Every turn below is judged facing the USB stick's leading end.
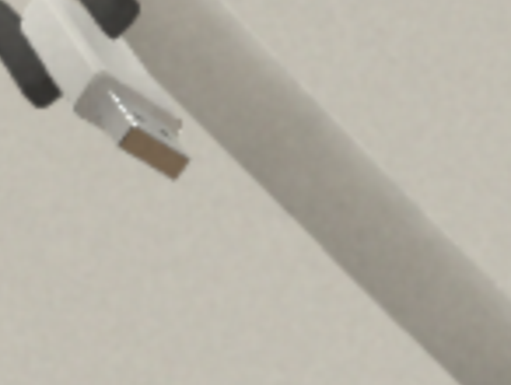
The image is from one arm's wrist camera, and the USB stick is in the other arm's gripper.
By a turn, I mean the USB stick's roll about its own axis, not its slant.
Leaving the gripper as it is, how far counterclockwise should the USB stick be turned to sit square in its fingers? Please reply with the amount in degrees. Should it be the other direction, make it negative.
-12
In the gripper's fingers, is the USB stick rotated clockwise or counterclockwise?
Counterclockwise
